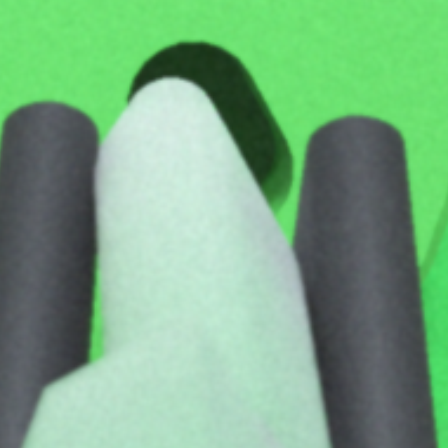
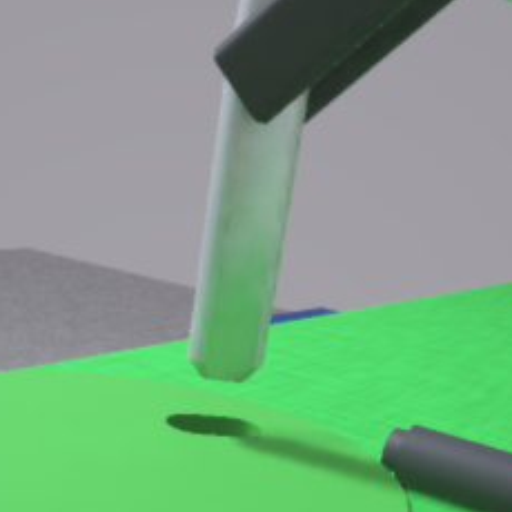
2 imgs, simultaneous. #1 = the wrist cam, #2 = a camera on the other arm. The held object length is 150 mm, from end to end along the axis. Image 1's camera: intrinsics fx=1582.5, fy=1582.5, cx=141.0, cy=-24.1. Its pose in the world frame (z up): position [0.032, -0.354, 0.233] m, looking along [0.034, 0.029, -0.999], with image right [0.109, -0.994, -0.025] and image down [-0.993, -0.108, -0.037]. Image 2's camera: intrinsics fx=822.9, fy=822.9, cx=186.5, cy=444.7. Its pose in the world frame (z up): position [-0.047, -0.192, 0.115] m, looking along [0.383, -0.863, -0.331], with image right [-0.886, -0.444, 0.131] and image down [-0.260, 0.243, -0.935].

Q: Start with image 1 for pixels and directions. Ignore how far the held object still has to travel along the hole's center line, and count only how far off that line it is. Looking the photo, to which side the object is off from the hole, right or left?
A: Left

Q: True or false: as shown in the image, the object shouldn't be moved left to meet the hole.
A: True

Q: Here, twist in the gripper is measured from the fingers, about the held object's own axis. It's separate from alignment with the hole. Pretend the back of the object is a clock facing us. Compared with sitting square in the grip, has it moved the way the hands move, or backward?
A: It has moved backward, 31°.

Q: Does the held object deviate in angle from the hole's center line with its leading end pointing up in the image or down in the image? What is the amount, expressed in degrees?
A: 0°

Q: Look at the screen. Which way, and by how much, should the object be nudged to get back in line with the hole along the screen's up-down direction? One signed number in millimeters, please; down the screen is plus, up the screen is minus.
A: -1.1 mm

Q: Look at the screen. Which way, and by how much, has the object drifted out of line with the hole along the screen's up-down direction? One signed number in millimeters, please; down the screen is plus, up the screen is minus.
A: +1.1 mm
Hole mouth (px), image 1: (210, 138)
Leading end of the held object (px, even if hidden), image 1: (189, 156)
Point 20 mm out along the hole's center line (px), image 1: (214, 151)
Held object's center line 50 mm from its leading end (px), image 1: (195, 209)
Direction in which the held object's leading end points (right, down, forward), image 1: [0.02, 0.04, 1.00]
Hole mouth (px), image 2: (213, 425)
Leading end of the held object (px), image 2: (222, 378)
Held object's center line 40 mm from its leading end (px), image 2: (251, 190)
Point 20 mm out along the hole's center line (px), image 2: (226, 339)
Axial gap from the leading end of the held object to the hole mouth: 11.9 mm
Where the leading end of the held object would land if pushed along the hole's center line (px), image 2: (214, 428)
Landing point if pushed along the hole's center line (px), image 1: (188, 148)
